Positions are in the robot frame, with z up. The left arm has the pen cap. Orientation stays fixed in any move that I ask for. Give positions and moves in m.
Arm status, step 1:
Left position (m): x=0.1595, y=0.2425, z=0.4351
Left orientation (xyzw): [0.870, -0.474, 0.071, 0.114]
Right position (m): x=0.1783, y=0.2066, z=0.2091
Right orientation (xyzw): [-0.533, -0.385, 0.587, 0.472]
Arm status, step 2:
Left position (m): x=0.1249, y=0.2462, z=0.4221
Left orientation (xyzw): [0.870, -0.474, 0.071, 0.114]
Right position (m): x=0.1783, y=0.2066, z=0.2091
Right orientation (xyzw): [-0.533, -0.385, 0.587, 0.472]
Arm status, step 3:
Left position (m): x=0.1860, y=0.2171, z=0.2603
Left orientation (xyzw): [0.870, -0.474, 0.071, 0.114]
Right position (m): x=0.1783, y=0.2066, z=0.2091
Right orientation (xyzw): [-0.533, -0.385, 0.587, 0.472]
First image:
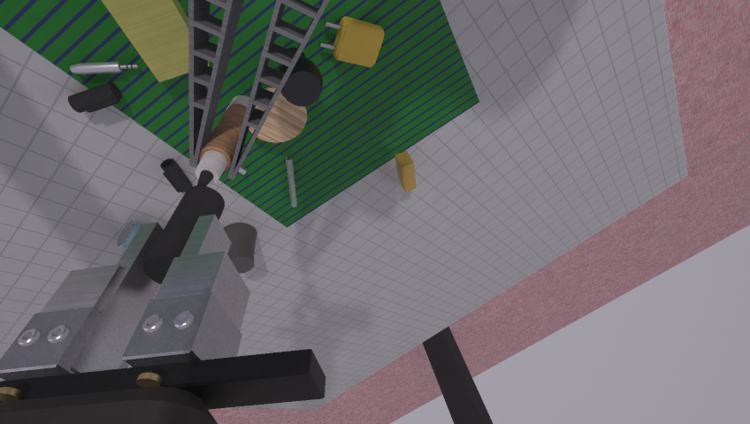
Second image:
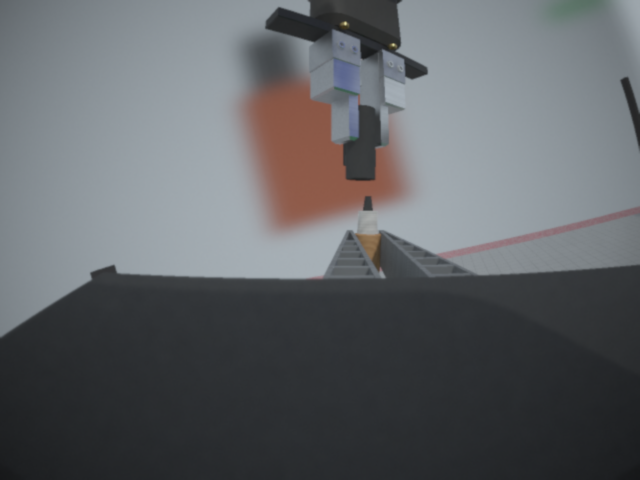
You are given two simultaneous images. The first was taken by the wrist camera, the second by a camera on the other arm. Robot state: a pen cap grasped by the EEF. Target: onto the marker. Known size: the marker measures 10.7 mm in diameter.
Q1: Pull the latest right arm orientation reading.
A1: [-0.533, -0.385, 0.587, 0.472]
